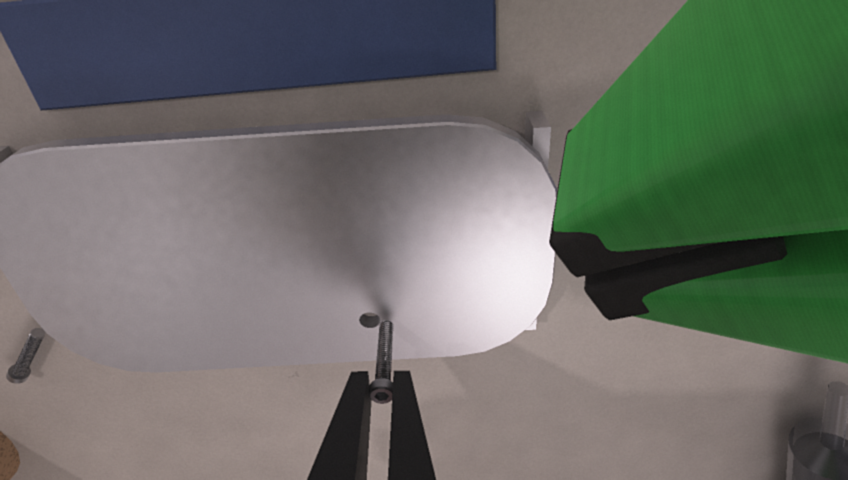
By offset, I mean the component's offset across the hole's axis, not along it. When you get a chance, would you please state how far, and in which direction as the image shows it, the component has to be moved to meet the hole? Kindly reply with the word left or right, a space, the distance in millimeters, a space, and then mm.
left 3.5 mm
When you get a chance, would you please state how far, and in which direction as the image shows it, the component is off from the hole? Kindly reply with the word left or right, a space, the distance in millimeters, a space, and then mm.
right 3.5 mm
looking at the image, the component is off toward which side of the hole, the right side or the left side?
the right side
